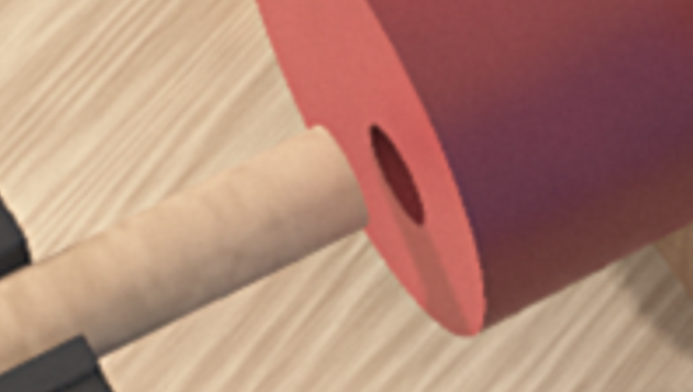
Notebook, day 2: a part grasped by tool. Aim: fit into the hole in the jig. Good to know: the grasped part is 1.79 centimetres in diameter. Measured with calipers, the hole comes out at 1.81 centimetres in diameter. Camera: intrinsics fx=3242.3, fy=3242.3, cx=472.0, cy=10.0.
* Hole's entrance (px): (397, 174)
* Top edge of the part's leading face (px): (316, 125)
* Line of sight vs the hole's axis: 77 degrees
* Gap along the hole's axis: 7.4 mm
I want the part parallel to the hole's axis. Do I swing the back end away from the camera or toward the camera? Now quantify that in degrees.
0 degrees
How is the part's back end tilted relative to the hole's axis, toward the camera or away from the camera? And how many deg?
0 degrees
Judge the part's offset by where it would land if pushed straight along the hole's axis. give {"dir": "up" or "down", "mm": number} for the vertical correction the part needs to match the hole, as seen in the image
{"dir": "down", "mm": 3.7}
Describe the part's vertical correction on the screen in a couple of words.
Move it down
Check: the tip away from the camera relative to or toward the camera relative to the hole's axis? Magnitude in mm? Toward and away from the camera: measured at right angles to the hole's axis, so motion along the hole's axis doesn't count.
Can't tell exactly from this view: probably between 5.0 mm toward and 6.0 mm away. A closer look or another angle would help.
